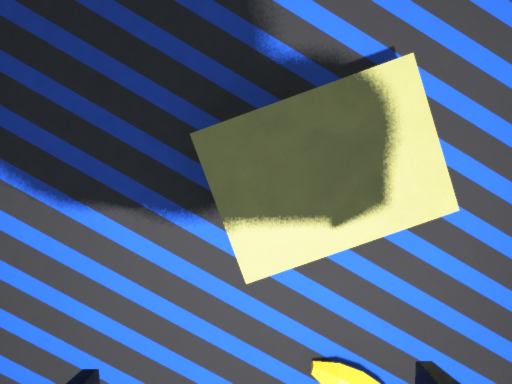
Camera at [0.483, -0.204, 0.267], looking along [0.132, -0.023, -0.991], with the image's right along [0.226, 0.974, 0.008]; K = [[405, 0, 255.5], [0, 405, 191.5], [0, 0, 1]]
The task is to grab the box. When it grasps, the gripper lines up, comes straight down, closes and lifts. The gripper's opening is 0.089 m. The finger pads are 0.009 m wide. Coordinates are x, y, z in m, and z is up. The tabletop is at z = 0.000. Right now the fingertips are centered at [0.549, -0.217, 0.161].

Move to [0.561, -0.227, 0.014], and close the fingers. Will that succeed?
No.
